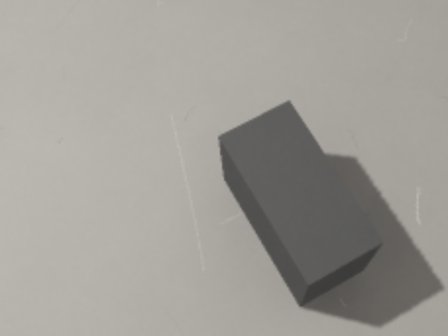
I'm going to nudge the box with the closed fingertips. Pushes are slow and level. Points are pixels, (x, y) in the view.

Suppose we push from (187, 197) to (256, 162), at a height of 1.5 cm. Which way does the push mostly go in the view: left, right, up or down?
right

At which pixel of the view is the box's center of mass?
(294, 207)

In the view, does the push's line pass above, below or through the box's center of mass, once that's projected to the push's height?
Above it

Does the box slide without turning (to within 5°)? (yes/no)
no
